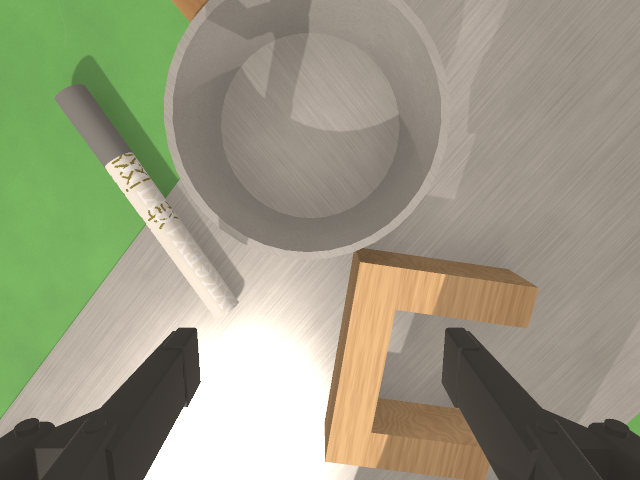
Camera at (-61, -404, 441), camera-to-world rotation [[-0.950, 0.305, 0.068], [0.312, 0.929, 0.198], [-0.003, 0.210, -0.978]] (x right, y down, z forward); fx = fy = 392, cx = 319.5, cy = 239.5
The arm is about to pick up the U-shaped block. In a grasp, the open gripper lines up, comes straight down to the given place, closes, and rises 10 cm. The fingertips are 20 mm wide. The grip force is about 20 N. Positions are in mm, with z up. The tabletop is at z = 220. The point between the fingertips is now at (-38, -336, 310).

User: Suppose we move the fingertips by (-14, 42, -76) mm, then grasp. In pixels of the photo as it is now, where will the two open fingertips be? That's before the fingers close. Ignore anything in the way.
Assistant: (288, 346) and (443, 346)

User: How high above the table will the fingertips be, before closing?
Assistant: 14 mm

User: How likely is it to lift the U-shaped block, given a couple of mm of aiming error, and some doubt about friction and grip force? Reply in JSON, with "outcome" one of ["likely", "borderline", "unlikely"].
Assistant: {"outcome": "likely"}

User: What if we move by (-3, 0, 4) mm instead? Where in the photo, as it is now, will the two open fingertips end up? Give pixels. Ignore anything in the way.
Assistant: (204, 358) and (454, 359)

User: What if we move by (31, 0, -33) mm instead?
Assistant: (157, 339) and (354, 339)

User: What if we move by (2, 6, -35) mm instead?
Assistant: (222, 329) and (417, 329)

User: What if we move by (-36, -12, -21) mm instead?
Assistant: (285, 279) and (505, 279)

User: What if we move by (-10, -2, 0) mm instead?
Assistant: (223, 342) and (469, 342)

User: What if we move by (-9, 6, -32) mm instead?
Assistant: (244, 326) and (444, 327)

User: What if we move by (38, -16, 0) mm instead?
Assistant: (84, 346) and (328, 346)
